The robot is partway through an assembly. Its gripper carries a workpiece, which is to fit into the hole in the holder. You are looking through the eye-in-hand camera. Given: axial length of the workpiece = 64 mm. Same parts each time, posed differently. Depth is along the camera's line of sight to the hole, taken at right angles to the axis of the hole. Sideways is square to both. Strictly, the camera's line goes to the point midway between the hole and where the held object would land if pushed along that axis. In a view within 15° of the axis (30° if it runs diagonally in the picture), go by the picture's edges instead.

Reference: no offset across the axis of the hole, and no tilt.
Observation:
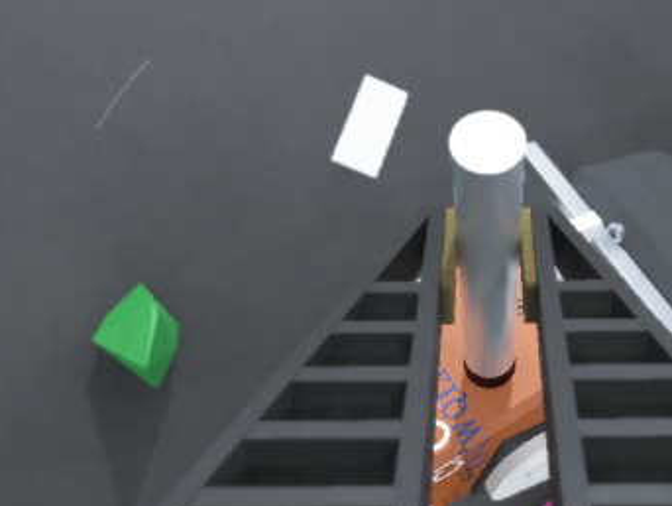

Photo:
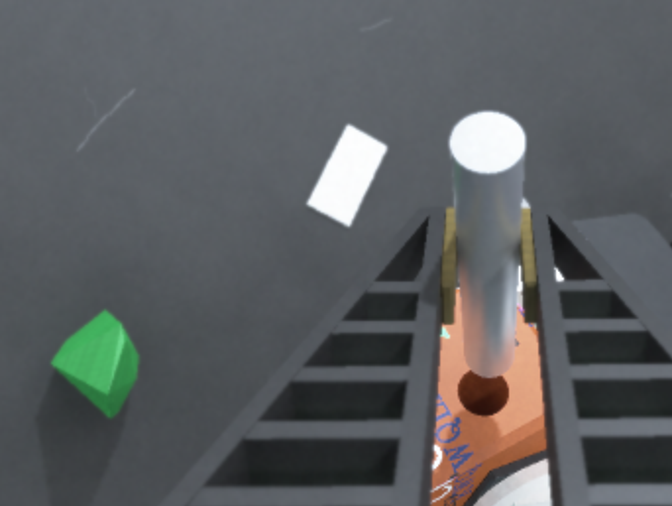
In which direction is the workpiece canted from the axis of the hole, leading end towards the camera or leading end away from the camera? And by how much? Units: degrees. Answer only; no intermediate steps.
6.7 degrees away

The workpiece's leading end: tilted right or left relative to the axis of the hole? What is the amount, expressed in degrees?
4.9 degrees right

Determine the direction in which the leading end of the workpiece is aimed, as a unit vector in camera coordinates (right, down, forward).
[0.01, 0.60, 0.80]

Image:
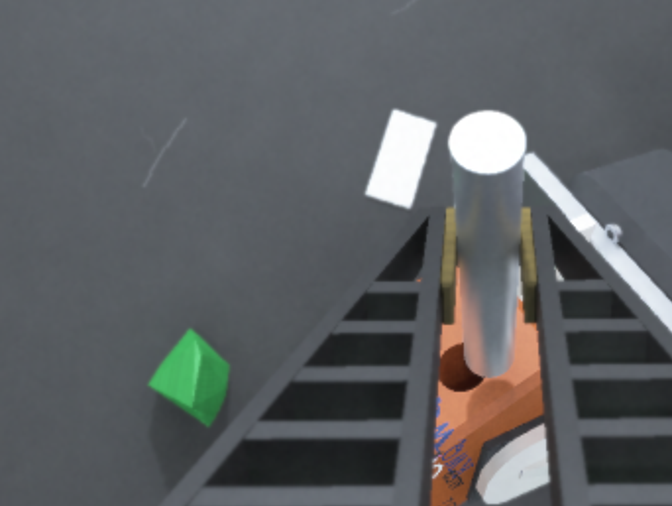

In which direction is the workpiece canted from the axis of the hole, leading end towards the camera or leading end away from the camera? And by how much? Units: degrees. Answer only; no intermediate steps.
5.7 degrees away

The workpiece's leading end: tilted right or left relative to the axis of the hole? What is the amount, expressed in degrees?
8.0 degrees left

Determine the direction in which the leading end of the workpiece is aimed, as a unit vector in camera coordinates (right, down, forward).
[0.01, 0.60, 0.80]

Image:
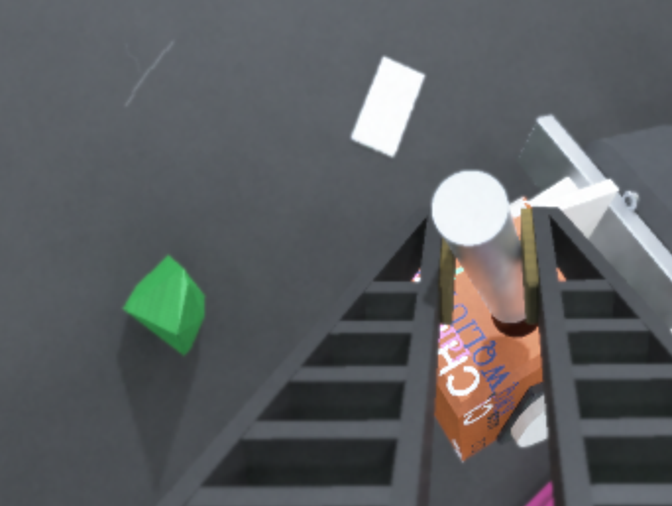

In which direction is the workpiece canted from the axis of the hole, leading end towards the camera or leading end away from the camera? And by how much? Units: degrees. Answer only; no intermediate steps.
17.0 degrees away

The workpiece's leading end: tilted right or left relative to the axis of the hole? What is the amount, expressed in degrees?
4.6 degrees right

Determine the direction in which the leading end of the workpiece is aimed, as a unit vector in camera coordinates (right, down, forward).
[0.10, 0.34, 0.93]

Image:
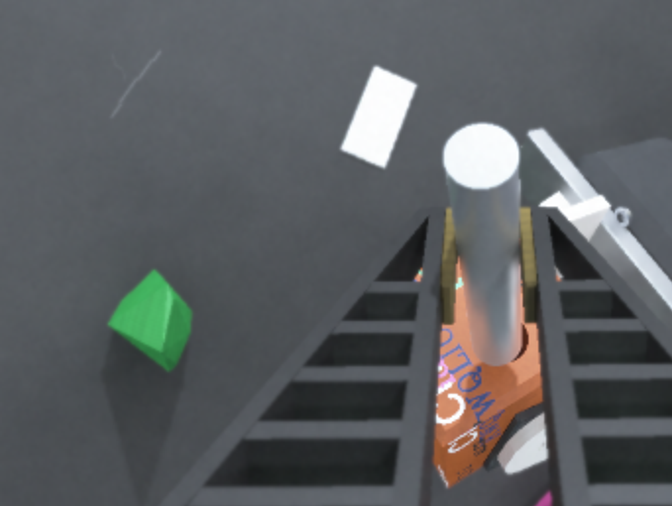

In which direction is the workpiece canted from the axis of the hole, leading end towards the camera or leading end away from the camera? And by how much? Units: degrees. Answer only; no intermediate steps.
3.7 degrees away

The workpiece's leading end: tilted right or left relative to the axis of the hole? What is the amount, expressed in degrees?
1.8 degrees right

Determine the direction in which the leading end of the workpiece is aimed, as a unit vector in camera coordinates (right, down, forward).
[0.04, 0.55, 0.84]

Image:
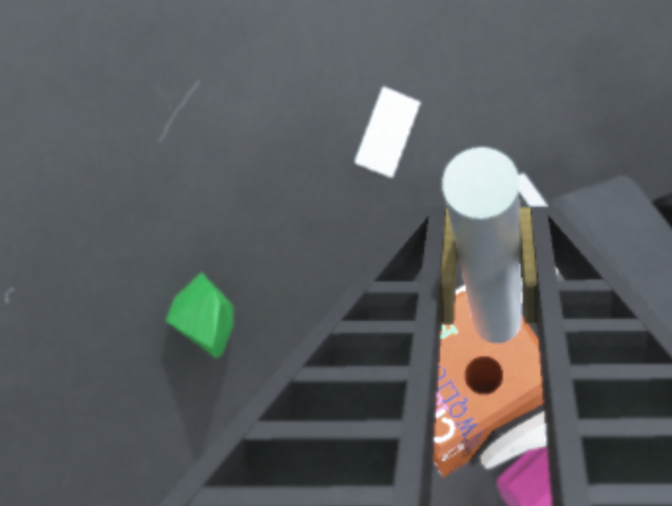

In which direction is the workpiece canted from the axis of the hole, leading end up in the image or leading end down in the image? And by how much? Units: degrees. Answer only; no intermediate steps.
4.4 degrees up

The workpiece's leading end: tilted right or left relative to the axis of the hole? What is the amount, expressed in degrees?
2.0 degrees right

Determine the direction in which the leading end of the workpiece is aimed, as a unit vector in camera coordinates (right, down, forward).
[0.04, 0.44, 0.90]

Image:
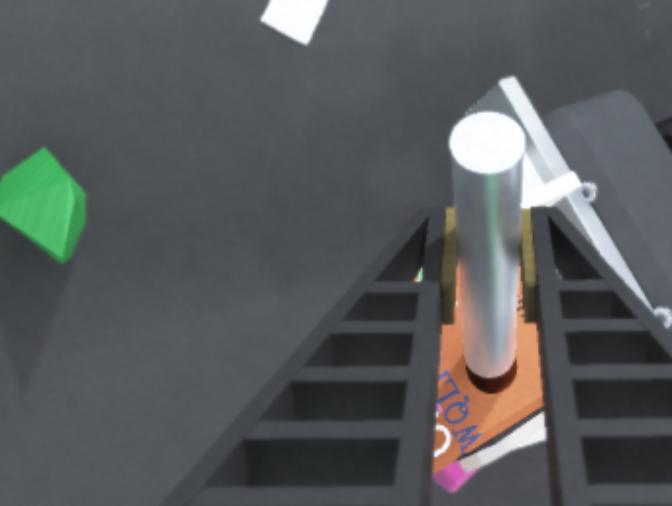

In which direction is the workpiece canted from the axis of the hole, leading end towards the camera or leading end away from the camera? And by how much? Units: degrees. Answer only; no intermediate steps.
5.1 degrees away

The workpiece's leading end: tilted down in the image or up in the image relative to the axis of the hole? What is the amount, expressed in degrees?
20.4 degrees down

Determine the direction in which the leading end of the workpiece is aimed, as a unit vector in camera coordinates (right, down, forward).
[0.01, 0.60, 0.80]

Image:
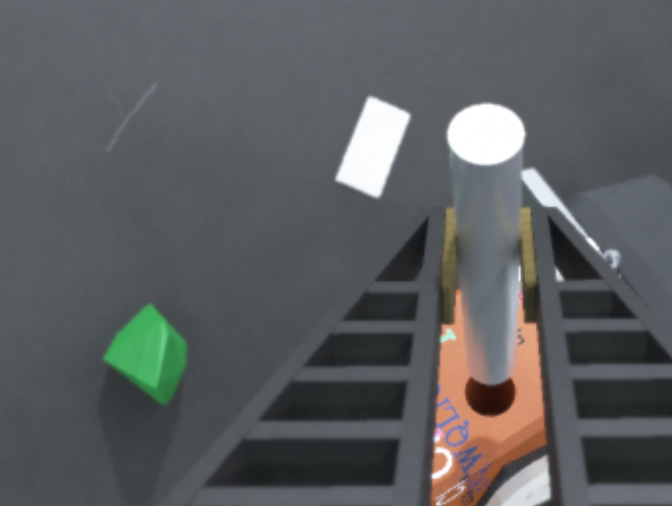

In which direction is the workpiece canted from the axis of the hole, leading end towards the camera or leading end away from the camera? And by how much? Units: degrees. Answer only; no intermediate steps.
2.3 degrees towards

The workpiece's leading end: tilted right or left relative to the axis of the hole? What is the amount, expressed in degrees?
0.4 degrees right

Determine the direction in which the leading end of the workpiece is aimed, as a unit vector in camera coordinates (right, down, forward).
[0.02, 0.63, 0.77]
